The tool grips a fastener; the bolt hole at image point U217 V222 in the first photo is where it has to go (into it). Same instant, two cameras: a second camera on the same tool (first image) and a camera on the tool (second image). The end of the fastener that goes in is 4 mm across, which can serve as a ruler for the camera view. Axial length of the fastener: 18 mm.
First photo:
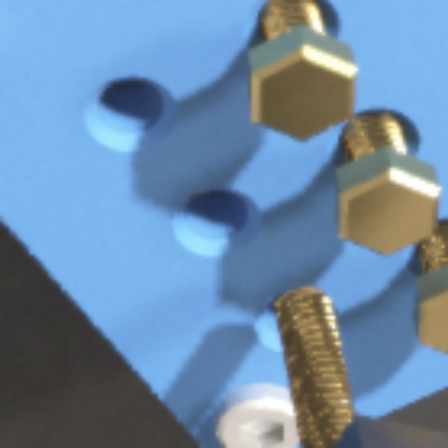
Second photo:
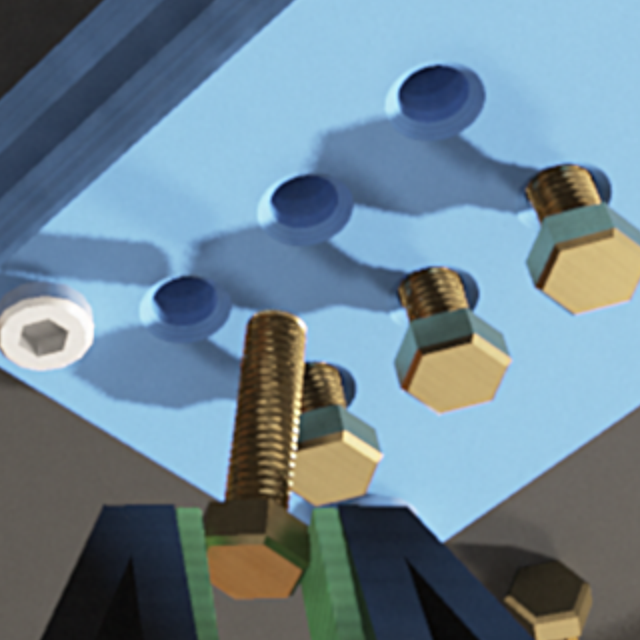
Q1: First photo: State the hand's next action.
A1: Tilt the fastener's back end 2.8 degrees left and 14.6 degrees towards the camera, pivoting on its tip. Move the fastener 4.9 mm left and 4.4 mm towards the camera. Then slide it straight in.
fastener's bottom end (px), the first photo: (301, 302)
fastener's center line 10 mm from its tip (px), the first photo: (328, 431)
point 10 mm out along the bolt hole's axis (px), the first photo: (228, 322)
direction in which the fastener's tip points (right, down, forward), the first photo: [-0.09, -0.77, 0.63]
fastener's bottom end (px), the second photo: (276, 327)
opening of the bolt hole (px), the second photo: (305, 209)
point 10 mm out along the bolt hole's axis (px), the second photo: (330, 315)
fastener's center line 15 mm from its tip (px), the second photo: (254, 524)
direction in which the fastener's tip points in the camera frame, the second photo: [0.20, -0.70, 0.68]
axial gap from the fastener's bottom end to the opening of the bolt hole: 4.1 mm
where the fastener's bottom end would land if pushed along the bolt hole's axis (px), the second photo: (267, 284)
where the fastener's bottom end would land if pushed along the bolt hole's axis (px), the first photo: (294, 262)
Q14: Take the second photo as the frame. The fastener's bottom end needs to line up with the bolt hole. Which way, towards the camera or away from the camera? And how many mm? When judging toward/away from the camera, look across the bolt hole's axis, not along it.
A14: towards, 5.7 mm
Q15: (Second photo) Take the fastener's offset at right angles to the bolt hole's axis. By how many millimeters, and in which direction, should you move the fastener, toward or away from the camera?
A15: 5.7 mm toward the camera
